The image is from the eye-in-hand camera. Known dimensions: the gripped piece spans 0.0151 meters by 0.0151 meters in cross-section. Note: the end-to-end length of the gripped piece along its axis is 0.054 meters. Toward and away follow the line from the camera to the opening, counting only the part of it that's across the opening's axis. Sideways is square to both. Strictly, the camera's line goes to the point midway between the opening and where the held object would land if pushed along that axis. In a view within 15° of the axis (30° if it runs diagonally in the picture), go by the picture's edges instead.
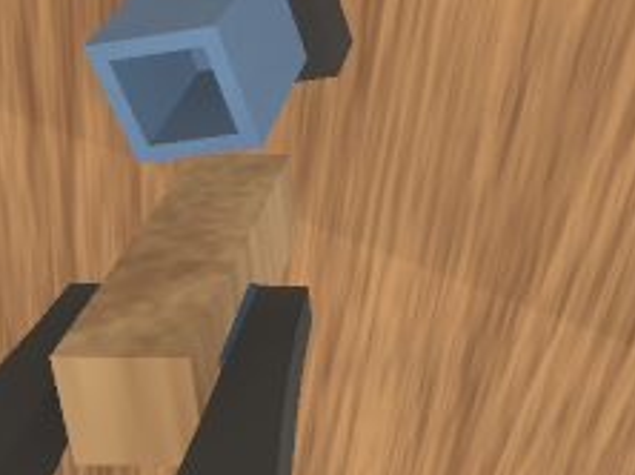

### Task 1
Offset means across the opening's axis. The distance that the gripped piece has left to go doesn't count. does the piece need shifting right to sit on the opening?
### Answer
no
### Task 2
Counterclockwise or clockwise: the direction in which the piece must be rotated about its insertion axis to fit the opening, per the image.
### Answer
counterclockwise
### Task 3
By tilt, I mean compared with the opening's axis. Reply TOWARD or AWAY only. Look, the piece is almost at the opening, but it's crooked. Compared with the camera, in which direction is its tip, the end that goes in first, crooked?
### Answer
AWAY
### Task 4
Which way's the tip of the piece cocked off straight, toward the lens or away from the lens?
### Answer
Away
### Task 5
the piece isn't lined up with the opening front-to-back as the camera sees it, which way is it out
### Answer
back, away from the camera
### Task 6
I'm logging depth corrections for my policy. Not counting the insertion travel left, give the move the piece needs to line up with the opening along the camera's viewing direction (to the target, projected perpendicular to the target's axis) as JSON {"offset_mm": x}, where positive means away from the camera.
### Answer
{"offset_mm": -8}
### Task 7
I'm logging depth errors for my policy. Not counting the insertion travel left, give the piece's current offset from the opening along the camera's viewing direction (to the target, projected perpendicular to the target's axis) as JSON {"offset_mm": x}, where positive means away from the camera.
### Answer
{"offset_mm": 8}
